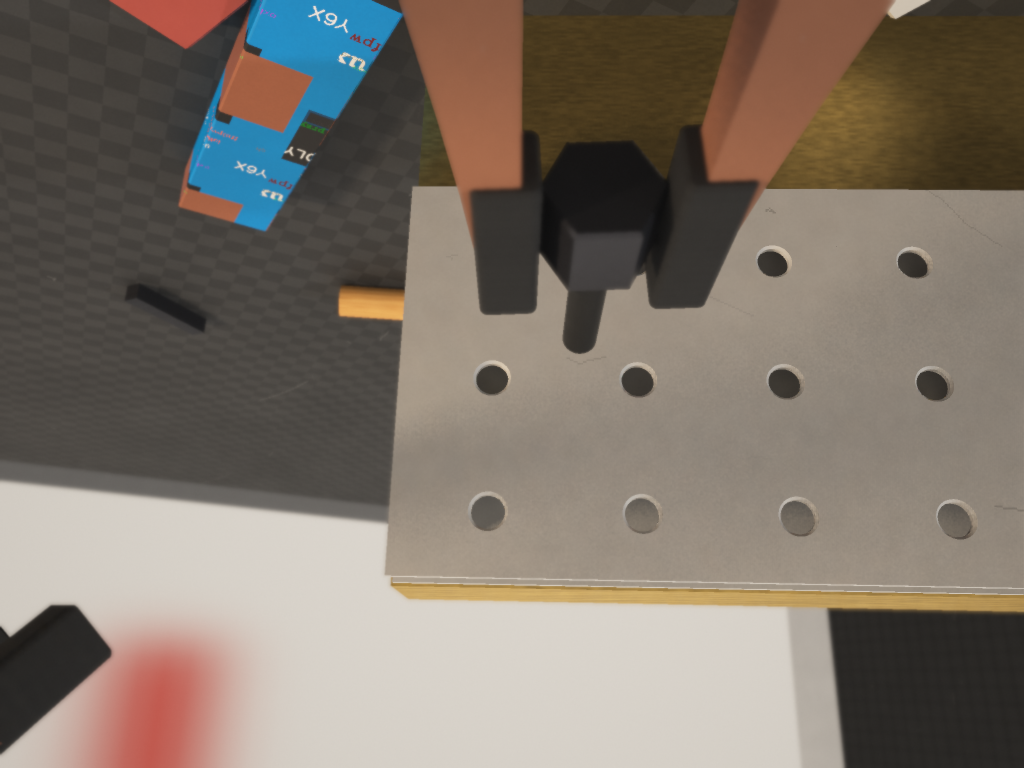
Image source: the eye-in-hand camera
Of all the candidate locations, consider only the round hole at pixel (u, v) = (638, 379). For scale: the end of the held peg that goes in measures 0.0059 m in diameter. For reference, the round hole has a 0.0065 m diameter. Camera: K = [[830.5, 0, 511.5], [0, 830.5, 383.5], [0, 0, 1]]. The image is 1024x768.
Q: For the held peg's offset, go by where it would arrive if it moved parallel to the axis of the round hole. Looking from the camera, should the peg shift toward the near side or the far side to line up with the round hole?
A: Far side

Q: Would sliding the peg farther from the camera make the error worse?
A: No

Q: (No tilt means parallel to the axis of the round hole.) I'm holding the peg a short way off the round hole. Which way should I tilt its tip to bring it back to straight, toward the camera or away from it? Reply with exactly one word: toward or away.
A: away

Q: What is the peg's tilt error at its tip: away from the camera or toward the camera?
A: The tip is off by 1.7° toward the camera.

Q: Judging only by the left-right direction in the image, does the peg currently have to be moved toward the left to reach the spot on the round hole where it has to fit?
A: No

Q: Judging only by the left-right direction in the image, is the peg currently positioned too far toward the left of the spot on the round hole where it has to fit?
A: Yes

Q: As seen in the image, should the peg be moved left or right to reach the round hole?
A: Right
